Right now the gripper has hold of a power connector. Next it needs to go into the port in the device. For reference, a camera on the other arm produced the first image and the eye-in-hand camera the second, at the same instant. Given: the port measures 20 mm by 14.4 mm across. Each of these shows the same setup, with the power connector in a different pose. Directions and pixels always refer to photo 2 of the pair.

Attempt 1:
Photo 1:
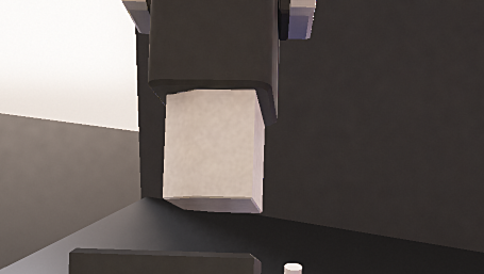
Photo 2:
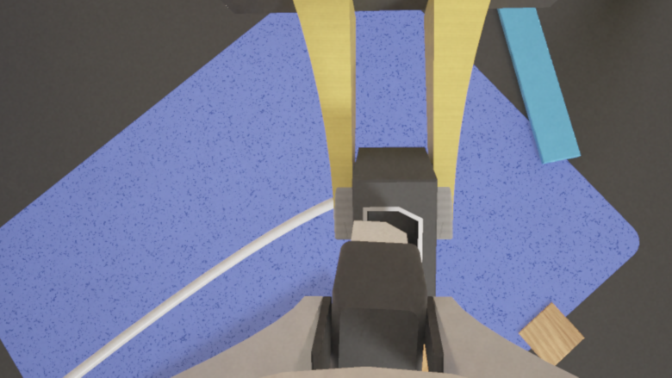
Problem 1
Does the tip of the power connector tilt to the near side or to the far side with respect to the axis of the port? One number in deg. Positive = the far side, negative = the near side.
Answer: 0
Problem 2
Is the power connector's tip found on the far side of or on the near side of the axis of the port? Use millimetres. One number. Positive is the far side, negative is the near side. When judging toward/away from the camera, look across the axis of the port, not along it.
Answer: 0
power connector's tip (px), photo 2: [378, 255]
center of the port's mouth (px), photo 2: [392, 244]
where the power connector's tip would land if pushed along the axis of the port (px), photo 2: [378, 243]
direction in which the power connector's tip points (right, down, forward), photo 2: [0.04, -0.22, 0.97]
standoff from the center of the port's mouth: 8 mm

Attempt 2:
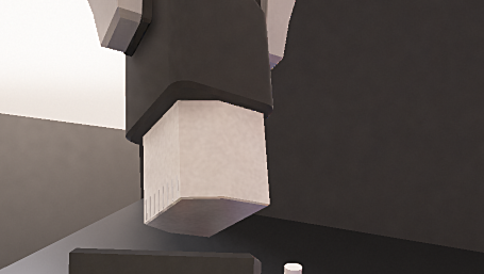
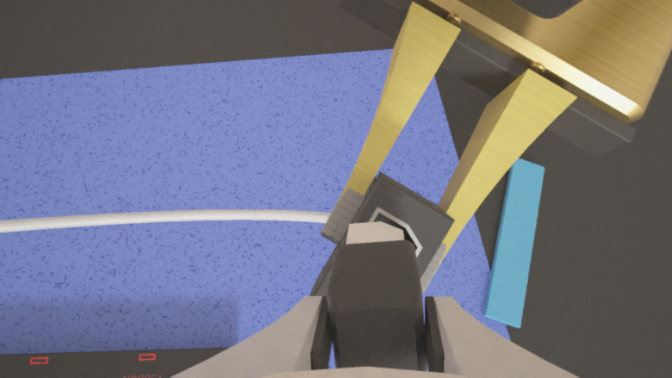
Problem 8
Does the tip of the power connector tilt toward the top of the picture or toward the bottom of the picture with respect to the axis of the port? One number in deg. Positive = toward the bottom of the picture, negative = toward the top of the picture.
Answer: -13
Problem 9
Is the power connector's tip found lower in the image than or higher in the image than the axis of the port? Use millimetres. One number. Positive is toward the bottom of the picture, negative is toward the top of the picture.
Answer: -1
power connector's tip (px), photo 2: [378, 255]
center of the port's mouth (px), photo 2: [383, 255]
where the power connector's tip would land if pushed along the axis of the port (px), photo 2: [378, 251]
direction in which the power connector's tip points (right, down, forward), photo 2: [0.04, -0.22, 0.97]
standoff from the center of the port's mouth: 6 mm

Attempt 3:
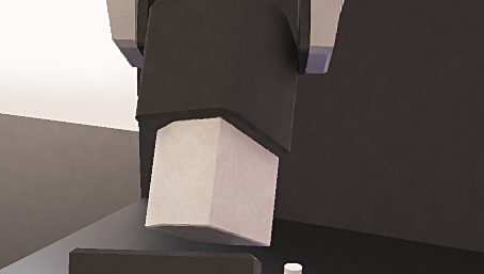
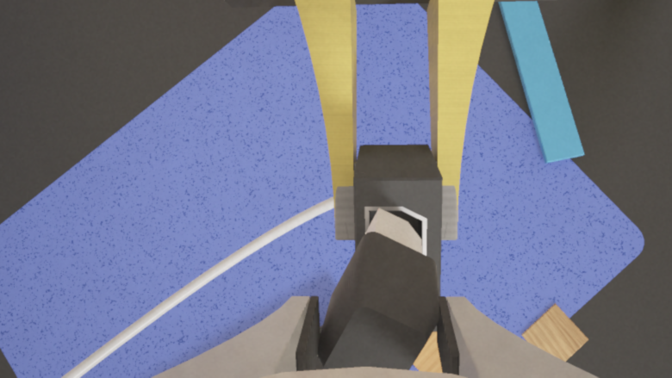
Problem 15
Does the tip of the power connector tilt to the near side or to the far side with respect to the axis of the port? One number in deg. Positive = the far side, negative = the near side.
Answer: -4
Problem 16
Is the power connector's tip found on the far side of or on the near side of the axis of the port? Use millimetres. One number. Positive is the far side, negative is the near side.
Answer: -1
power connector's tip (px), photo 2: [386, 248]
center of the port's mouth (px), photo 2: [395, 245]
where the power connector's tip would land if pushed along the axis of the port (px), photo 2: [386, 243]
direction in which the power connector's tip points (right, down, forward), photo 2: [0.10, -0.29, 0.95]
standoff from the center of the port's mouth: 3 mm

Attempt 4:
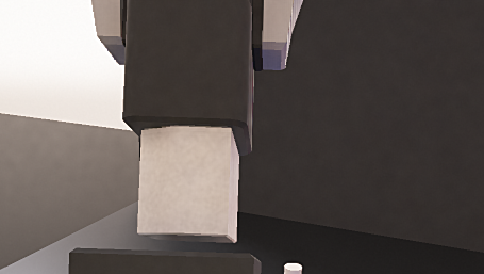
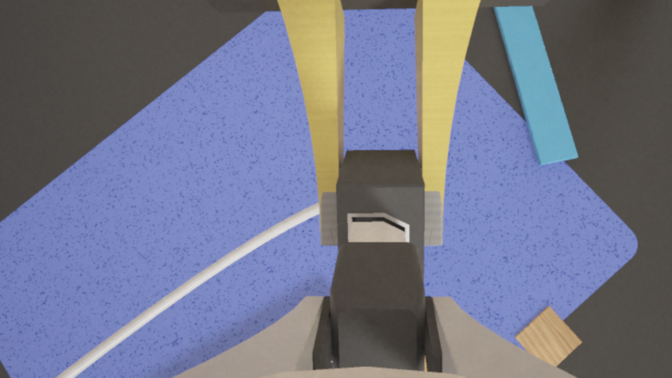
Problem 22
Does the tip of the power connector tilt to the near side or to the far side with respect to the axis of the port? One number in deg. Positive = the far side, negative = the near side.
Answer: 0
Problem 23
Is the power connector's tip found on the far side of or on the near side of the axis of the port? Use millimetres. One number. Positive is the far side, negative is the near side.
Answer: 0
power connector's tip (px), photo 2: [378, 255]
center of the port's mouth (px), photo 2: [378, 251]
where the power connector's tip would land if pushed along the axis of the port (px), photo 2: [378, 251]
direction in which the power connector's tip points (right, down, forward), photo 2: [0.04, -0.22, 0.97]
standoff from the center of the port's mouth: 3 mm

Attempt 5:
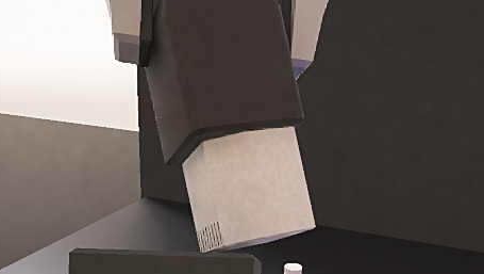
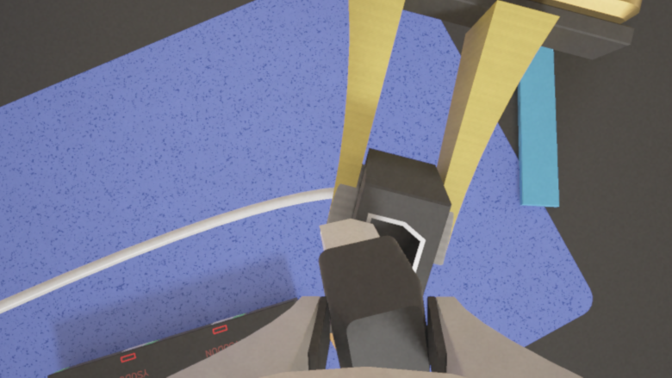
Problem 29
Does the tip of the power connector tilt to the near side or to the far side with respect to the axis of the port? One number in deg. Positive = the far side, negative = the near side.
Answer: -2
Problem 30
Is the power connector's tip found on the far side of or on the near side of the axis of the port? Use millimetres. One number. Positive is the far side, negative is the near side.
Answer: -2
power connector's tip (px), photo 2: [350, 252]
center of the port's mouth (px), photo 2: [388, 257]
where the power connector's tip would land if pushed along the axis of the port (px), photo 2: [351, 248]
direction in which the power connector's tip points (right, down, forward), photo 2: [-0.20, -0.25, 0.95]
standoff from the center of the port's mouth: 2 mm

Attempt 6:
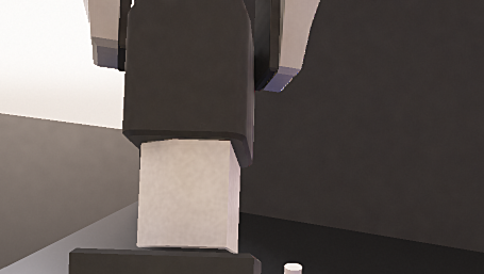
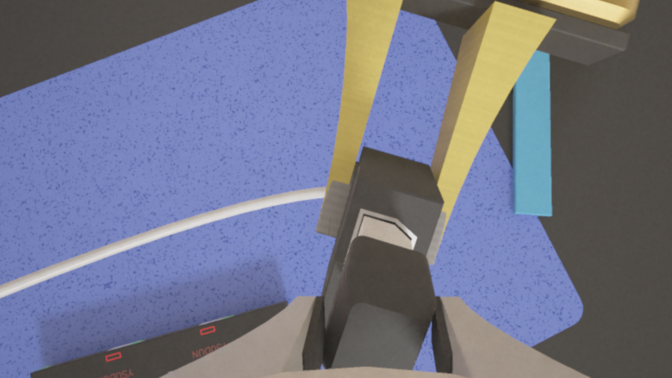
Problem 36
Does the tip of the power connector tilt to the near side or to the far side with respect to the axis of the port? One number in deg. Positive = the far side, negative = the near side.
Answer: -1
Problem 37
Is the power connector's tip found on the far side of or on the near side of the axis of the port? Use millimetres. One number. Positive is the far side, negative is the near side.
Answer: 0
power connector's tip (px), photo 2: [378, 255]
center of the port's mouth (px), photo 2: [378, 254]
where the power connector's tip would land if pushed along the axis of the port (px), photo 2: [378, 254]
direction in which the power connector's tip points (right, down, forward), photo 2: [0.04, -0.22, 0.97]
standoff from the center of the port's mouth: 1 mm
